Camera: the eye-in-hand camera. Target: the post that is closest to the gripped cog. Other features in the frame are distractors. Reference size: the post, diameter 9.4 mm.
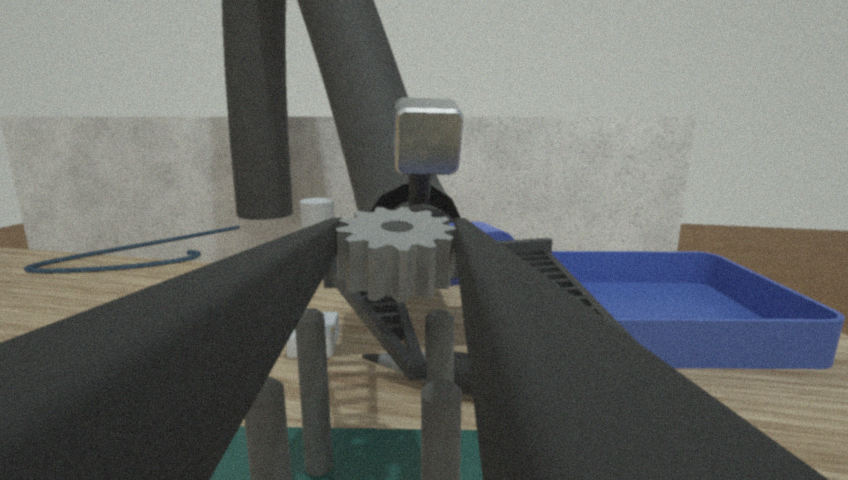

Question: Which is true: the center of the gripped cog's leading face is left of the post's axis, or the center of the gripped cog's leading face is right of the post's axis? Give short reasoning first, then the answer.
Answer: Bottom at (395, 273), post at (439, 313)
Gap along the axis ≈ 13.0 mm
Pushed straight on, it lands at (396, 313)
Its miss has a component of 43.3 px left
Scale that way ≈ 3.19 px/mm
Offset = 43.3 / 3.19 = 13.6 mm
=> Left
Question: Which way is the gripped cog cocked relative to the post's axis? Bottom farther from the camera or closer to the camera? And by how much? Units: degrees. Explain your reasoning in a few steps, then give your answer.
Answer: If it were straight, the gripped cog would be seen about 71° from end-on
It's seen about 63° from end-on
Its top leans 71 - 63 = 8° closer to the camera, so its bottom points farther from the camera
=> 8 deg farther
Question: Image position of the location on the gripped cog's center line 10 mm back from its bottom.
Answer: (396, 243)
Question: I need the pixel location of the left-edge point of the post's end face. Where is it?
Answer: (430, 313)
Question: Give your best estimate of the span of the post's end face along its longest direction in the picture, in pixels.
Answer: 19
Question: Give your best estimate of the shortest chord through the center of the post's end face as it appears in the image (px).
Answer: 8
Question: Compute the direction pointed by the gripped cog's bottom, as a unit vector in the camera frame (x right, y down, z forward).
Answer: [-0.04, 0.92, 0.38]
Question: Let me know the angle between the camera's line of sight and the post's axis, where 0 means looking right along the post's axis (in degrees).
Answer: 66
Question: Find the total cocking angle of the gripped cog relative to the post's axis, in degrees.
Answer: 8
